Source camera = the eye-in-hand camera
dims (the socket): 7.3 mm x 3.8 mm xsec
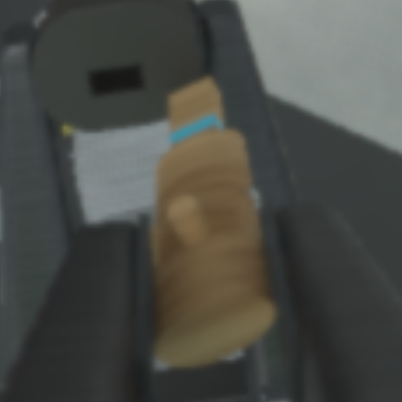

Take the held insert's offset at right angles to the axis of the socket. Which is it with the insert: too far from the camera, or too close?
Too far from the camera, 2 mm.
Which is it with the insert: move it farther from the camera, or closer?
Move it closer to the camera, 2 mm.
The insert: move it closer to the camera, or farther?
Closer
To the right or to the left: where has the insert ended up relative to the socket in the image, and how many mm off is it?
To the right, 11 mm
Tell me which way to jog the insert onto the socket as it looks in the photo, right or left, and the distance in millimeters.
Left, 11 millimeters
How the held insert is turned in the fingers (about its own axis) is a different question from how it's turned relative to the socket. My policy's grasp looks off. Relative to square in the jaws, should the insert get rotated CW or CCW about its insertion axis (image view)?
CW
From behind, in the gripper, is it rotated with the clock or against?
against
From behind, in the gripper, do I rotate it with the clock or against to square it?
with
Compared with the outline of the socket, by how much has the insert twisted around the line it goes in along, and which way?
Anticlockwise, 19°.
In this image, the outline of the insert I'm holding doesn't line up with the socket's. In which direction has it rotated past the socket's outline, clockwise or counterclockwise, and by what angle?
Counterclockwise, 19°.
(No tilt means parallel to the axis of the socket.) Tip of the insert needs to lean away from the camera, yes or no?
Yes
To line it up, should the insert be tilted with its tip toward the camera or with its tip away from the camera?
Tilt it 3° with its tip away from the camera.
